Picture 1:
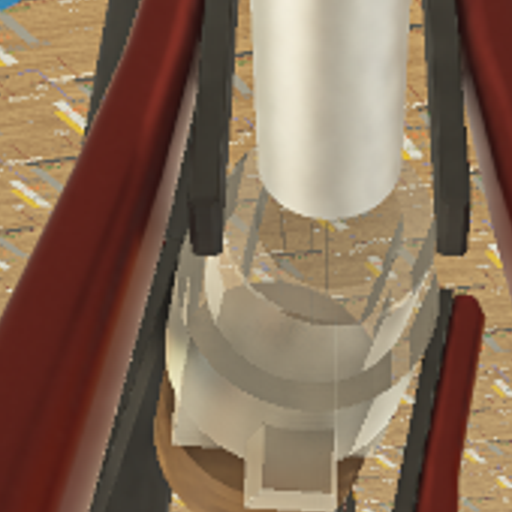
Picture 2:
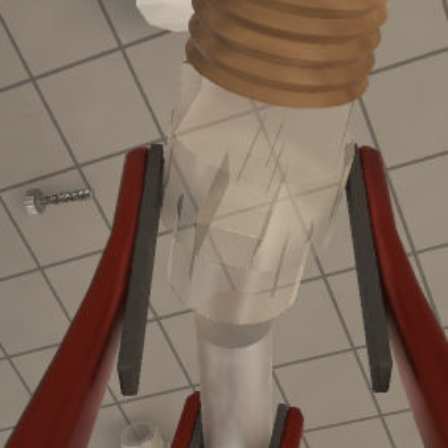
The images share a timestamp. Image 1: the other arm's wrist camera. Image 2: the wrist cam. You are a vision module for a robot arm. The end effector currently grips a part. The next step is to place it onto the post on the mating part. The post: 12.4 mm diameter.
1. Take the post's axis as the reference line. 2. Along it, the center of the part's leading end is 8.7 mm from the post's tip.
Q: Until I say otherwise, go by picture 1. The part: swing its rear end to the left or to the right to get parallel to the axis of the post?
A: right
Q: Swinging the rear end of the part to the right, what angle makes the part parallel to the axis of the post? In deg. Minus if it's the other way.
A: 9
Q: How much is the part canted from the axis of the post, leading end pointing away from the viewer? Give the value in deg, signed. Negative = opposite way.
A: -7
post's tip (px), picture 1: (329, 159)
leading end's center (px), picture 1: (329, 219)
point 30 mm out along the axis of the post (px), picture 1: (329, 348)
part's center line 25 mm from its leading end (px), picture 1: (291, 337)
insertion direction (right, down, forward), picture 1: [0.02, -0.73, -0.68]
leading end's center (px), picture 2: (232, 279)
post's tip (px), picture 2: (233, 318)
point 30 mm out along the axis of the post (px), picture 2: (229, 168)
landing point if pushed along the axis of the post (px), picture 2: (233, 318)
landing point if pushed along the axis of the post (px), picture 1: (329, 159)
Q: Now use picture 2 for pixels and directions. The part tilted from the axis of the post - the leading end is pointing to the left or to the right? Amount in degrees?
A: 10 degrees left
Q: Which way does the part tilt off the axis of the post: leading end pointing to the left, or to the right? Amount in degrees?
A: 10 degrees left
